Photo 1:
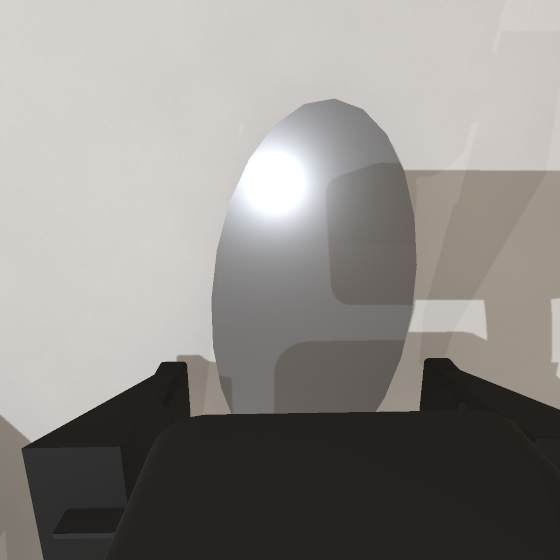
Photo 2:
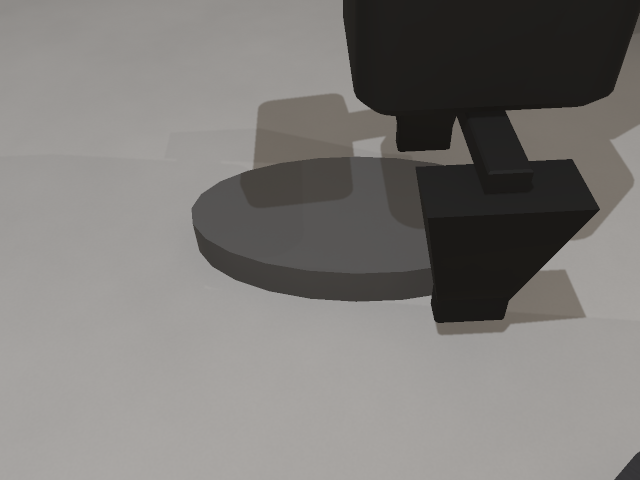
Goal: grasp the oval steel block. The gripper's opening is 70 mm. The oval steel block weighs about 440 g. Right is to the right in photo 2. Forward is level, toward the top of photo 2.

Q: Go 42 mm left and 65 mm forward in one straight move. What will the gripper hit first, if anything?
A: The oval steel block
